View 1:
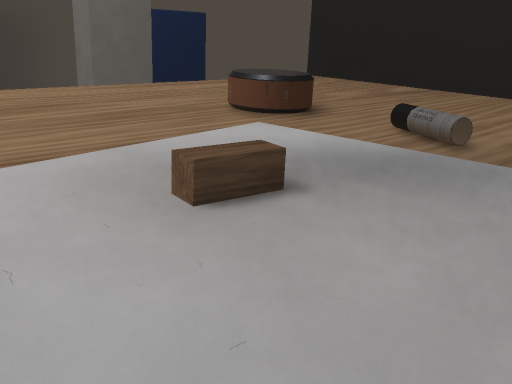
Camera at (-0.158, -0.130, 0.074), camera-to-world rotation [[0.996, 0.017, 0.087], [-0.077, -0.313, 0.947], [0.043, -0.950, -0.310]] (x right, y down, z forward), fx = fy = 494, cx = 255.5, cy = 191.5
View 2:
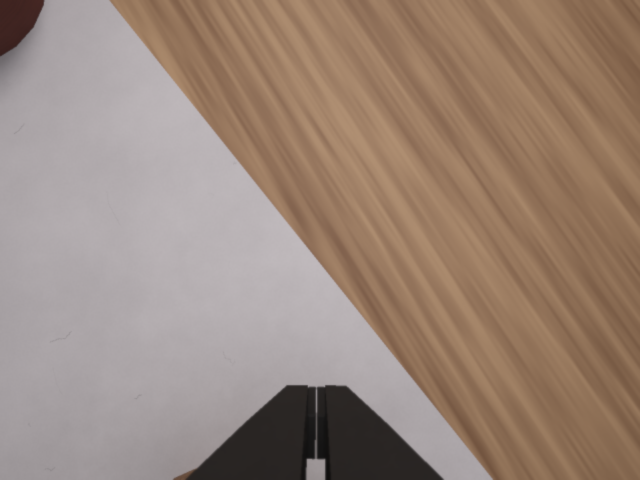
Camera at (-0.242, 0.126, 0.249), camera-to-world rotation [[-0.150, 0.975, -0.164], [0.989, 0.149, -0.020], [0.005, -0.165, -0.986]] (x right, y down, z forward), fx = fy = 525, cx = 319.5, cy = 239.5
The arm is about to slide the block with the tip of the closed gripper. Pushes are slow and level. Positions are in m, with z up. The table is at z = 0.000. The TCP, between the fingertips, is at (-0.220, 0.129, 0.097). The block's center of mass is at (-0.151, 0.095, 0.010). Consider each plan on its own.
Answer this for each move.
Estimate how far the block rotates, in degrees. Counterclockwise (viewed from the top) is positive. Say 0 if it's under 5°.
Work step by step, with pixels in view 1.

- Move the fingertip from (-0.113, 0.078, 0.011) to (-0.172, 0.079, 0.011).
Center of mass: (229, 170)
Path: (314, 181) to (181, 178)
Looking along the push, its line passes 0.016 m left of the center of mass.
Pushing on the left turns it clockwise.
Answer: -25

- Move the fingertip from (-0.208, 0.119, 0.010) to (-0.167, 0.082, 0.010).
Center of mass: (229, 170)
Path: (115, 155) to (194, 177)
Looking along the push, its line passes 0.020 m right of the center of mass.
Pushing on the right turns it counterclockwise.
Answer: 45

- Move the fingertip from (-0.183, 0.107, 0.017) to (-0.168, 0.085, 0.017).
Center of mass: (229, 170)
Path: (163, 149) to (190, 161)
Looking along the push, its line passes 0.020 m right of the center of mass.
Pushing on the right turns it counterclockwise.
Answer: 35
